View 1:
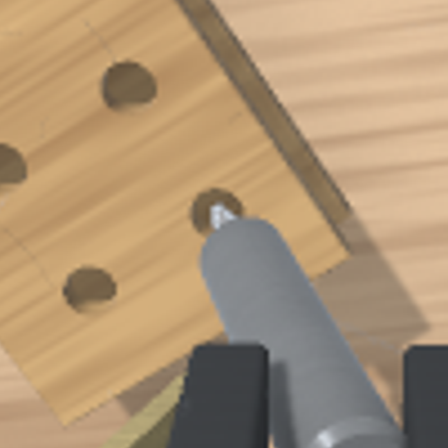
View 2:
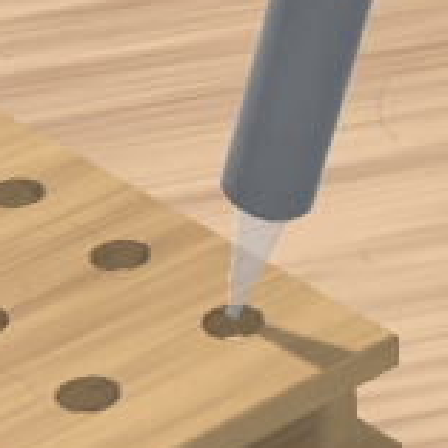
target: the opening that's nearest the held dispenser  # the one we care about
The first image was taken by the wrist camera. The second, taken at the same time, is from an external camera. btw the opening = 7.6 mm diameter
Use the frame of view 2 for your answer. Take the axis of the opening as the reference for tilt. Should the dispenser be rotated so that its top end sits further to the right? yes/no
no
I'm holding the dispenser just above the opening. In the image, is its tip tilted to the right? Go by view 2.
No
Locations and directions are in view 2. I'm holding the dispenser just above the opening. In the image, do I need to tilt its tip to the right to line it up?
Yes
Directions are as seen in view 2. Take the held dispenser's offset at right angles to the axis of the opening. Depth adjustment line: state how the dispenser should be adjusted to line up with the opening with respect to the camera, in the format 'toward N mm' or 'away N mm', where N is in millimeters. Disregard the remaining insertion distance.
toward 1.0 mm
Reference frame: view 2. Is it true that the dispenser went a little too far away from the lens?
Yes
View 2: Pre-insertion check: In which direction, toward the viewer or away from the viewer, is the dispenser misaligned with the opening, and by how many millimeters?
Away from the viewer, 1.0 mm
